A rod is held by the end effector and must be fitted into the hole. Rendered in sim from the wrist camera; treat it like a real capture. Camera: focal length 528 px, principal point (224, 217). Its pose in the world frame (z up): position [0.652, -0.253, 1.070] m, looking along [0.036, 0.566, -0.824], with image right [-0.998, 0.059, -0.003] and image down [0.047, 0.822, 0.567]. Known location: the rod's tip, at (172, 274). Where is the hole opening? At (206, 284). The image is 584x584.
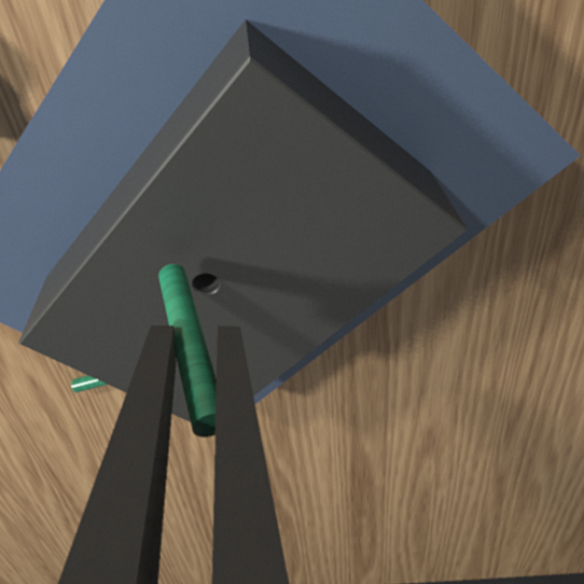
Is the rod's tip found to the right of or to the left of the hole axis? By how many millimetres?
Left, 9.5 mm
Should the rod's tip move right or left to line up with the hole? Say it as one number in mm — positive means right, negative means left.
9.5
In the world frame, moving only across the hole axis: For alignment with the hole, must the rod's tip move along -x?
Yes
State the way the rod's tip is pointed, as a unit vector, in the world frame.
[0.24, -0.01, -0.97]
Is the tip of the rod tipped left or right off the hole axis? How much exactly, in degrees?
Left, 14 deg
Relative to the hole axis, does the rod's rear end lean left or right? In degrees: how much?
Right, 14 deg
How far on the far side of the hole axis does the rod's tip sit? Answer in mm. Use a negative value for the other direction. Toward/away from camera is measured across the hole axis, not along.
-8.2
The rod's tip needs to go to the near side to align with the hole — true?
No
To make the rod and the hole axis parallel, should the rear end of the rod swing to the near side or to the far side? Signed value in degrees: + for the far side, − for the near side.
2
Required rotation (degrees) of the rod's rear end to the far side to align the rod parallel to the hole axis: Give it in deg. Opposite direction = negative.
2
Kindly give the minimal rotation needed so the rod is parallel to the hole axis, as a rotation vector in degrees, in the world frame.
[0, 14, 0]
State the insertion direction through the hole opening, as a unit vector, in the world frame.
[0.00, 0.00, -1.00]
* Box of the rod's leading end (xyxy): [158, 263, 185, 285]
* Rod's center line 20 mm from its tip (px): (185, 328)
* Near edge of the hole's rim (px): (207, 274)
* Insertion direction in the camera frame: [0.00, -0.57, 0.82]
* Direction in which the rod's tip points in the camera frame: [-0.24, -0.54, 0.80]
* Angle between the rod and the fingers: 14 deg
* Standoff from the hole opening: 6.4 mm
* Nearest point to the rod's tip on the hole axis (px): (205, 299)
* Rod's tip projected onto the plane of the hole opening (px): (174, 259)
